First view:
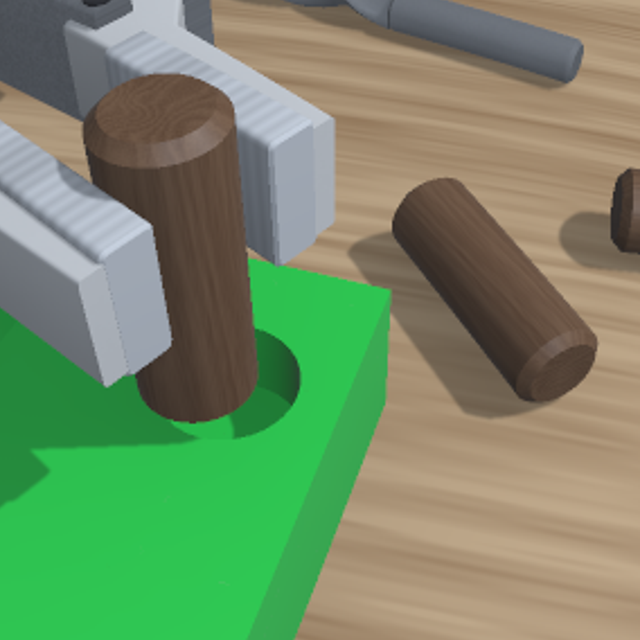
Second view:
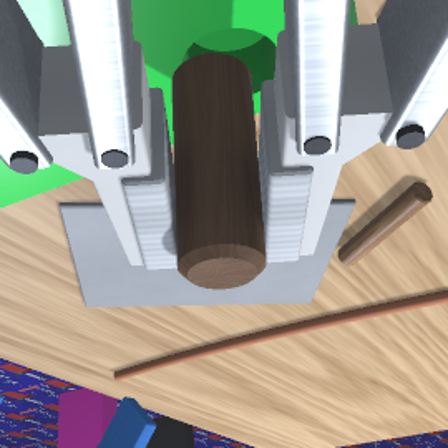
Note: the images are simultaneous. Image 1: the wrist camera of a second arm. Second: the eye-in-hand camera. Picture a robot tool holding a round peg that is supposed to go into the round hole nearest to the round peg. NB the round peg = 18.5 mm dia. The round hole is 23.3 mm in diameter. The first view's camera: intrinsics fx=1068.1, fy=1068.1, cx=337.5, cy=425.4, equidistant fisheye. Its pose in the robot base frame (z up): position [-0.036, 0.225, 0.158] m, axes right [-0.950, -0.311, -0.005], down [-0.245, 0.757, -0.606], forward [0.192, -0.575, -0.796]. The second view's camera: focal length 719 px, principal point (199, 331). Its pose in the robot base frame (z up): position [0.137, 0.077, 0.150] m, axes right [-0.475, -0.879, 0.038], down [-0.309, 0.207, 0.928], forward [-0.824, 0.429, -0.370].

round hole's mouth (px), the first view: (226, 380)
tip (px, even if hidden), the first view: (198, 383)
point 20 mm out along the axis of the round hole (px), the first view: (214, 290)
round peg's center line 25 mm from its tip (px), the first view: (179, 265)
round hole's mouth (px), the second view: (231, 65)
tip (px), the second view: (211, 75)
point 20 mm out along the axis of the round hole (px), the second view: (236, 136)
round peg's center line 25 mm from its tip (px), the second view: (216, 166)
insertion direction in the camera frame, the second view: [-0.04, -0.93, 0.37]
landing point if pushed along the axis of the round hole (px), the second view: (210, 65)
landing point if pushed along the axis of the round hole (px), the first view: (200, 395)
